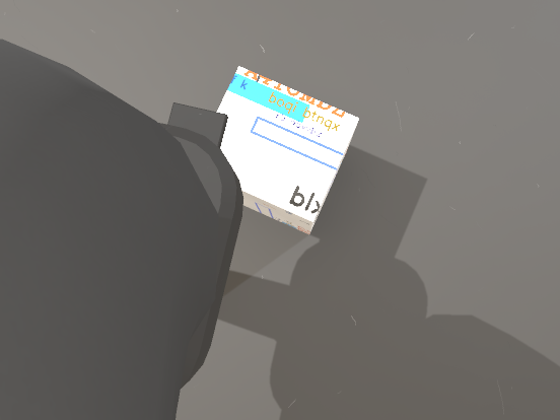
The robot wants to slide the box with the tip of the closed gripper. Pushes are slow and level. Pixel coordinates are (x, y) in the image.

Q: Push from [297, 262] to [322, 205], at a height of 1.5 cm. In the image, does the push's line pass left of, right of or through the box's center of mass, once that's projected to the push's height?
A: Right of it

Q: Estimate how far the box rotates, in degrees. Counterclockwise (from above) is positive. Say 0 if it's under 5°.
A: 29
